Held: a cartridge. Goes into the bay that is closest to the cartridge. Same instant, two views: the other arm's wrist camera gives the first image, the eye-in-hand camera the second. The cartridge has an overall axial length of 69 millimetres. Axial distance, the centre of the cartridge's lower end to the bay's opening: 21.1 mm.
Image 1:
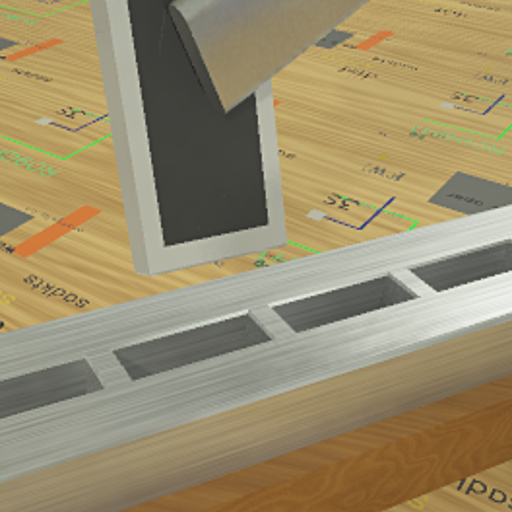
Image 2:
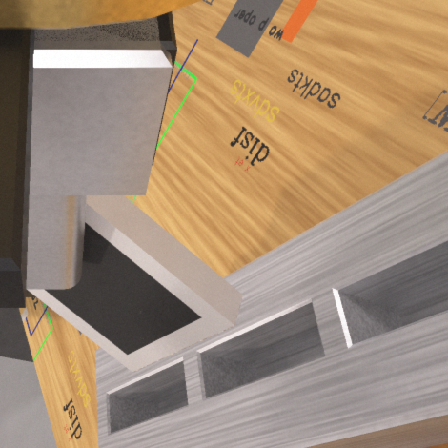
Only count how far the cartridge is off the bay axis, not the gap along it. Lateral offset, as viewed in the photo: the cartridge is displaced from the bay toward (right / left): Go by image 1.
Right
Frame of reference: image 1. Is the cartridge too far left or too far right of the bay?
right
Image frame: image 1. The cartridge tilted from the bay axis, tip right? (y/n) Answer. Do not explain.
yes
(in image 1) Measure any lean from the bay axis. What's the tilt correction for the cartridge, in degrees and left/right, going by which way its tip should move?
12.7° left
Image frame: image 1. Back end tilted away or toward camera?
away
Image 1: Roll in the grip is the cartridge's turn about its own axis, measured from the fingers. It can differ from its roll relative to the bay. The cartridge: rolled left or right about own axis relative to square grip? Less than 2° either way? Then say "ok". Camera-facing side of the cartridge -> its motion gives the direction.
ok
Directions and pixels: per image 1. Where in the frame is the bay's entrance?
(193, 343)
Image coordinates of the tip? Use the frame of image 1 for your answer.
(212, 260)
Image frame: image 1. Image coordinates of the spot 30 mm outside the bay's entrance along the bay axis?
(202, 220)
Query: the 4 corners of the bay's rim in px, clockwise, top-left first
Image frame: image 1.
(112, 348), (247, 311), (273, 338), (133, 378)
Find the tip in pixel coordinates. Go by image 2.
(185, 337)
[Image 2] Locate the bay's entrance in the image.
(252, 353)
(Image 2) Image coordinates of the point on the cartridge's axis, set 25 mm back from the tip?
(92, 262)
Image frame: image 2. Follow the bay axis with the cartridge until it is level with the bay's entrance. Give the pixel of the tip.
(261, 355)
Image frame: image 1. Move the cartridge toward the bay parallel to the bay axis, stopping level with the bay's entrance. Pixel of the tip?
(204, 343)
